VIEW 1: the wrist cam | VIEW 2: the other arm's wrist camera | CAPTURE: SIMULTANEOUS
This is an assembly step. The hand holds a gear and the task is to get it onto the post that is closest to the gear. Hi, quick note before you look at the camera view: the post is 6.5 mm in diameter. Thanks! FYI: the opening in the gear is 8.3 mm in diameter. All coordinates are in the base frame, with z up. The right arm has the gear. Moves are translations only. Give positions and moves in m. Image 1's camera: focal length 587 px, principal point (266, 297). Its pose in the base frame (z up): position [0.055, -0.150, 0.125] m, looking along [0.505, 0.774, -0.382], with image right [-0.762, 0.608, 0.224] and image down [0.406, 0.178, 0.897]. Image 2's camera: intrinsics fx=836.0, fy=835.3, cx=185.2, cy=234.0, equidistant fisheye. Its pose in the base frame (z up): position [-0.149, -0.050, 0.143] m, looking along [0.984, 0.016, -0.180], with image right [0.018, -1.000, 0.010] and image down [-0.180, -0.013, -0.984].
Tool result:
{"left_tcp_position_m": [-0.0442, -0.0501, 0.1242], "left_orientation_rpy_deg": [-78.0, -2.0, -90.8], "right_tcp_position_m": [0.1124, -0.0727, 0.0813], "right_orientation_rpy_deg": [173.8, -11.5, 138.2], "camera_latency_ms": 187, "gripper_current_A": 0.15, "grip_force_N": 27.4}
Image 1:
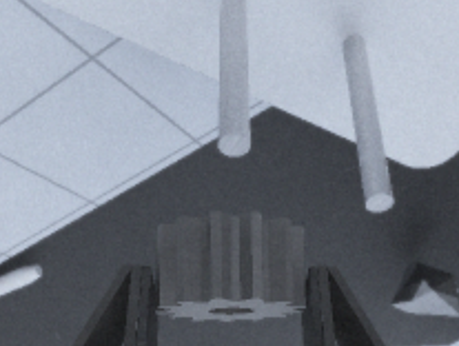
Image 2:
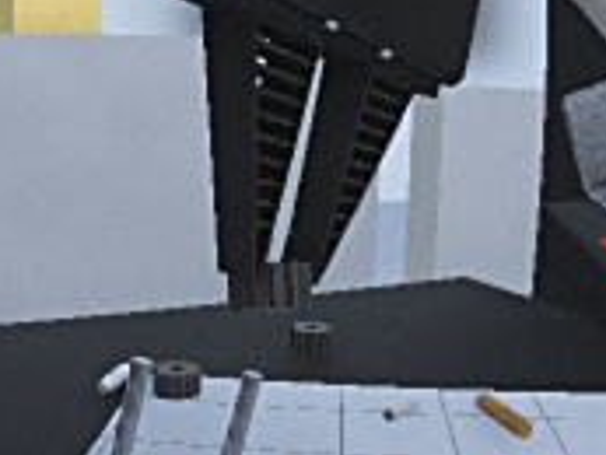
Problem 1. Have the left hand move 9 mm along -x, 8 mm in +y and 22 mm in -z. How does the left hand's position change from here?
[-0.0090, 0.0080, -0.0220]
